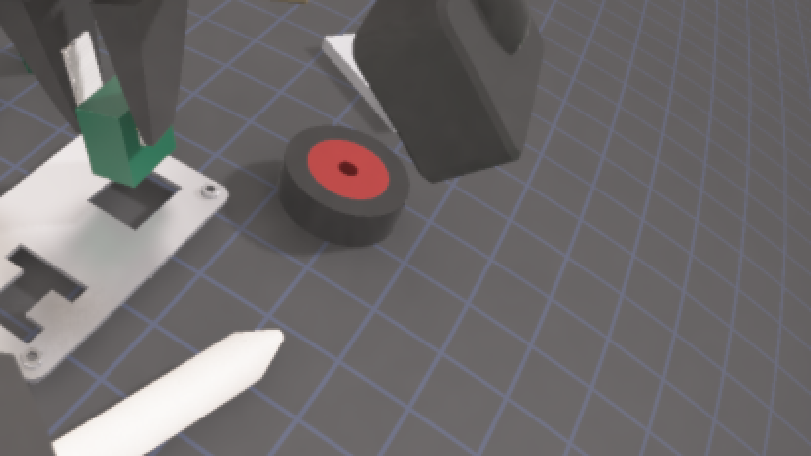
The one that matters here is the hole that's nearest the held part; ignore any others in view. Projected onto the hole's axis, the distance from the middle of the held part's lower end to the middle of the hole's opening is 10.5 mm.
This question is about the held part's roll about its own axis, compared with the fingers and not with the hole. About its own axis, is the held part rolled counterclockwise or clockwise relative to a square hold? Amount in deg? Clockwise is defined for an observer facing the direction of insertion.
Clockwise, 7°
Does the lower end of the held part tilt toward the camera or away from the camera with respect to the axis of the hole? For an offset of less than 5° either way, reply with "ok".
Toward
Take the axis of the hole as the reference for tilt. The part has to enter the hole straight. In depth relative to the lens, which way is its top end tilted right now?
Away from the lens
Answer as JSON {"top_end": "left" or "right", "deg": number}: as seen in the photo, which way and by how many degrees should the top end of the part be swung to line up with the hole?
{"top_end": "right", "deg": 14}
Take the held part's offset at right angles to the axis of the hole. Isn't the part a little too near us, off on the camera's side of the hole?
No
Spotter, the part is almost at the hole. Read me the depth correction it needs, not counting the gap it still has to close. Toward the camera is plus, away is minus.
+4 mm
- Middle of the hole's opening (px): (135, 193)
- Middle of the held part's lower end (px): (134, 161)
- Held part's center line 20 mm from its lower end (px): (122, 106)
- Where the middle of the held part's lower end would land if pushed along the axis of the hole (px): (132, 185)
